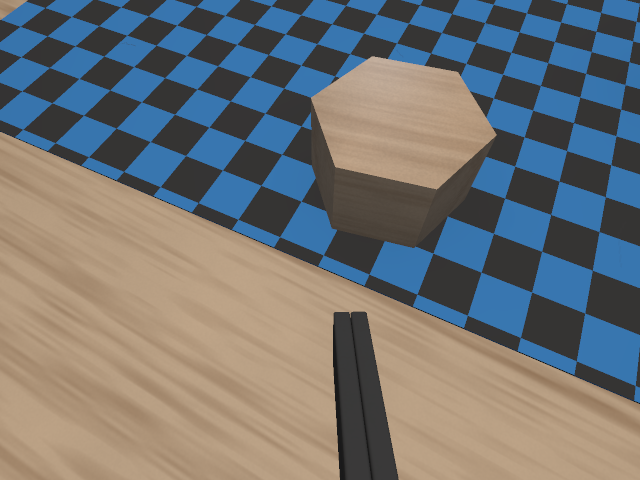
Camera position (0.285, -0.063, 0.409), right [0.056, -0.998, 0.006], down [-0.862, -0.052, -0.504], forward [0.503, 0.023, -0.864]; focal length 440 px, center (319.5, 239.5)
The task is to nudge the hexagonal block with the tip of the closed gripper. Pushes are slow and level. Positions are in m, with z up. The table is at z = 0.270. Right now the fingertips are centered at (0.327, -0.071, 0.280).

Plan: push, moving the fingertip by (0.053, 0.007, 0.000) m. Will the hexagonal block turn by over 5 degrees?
Yes

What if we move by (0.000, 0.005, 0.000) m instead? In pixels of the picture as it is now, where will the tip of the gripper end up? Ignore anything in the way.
(333, 333)

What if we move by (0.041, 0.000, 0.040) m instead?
(362, 140)

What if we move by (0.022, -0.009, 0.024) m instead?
(390, 233)
